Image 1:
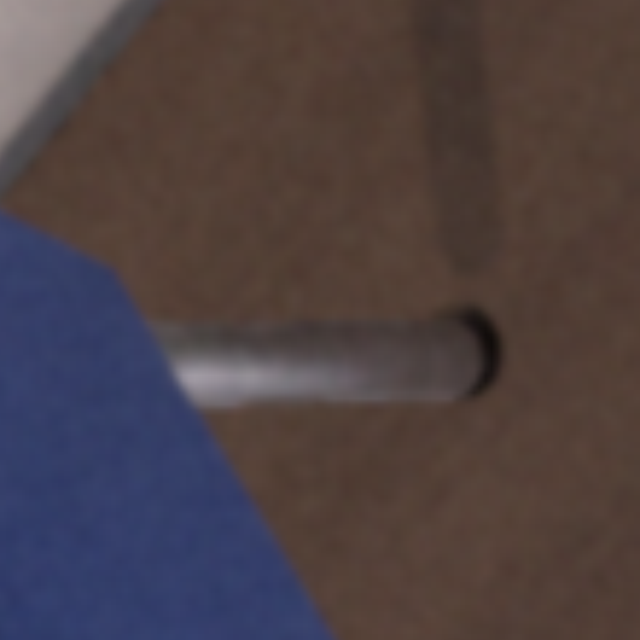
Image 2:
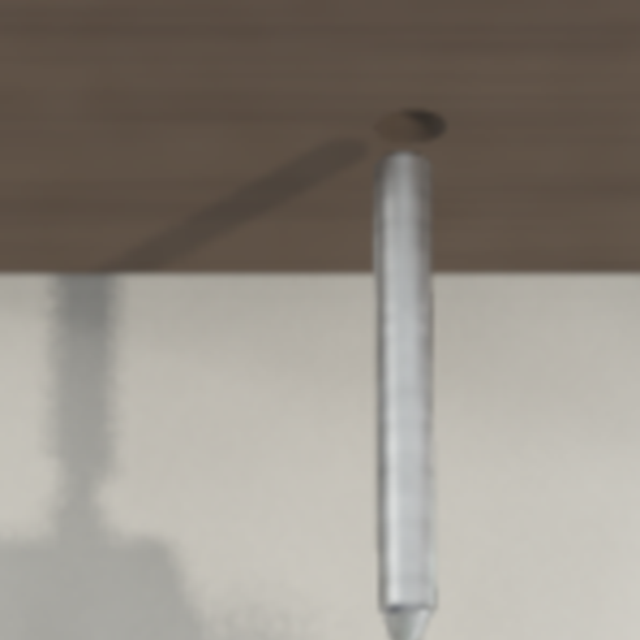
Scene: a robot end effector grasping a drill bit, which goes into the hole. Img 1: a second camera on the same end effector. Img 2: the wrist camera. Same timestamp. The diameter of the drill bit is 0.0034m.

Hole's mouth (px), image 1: [460, 350]
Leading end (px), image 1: [450, 358]
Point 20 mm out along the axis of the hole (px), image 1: [203, 356]
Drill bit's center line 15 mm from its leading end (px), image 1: [258, 363]
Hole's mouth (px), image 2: [410, 127]
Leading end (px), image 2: [402, 161]
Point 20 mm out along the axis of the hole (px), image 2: [415, 449]
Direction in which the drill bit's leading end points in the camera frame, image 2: [0.00, -0.98, 0.19]
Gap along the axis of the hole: 2.6 mm
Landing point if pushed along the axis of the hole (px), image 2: [401, 119]
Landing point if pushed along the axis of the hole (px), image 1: [482, 357]
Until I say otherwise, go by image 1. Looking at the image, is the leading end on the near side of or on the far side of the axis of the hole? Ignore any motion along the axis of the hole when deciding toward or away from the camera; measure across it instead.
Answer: Near side
